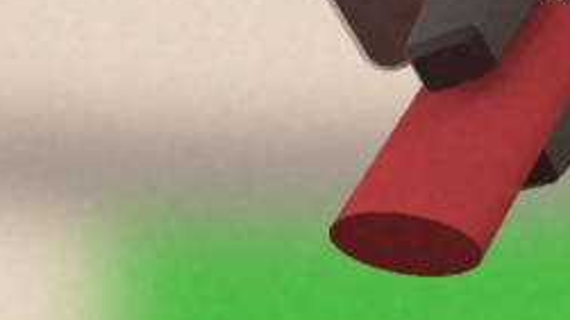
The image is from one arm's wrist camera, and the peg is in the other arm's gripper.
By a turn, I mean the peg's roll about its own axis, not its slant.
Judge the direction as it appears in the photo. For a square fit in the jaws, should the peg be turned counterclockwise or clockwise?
Counterclockwise
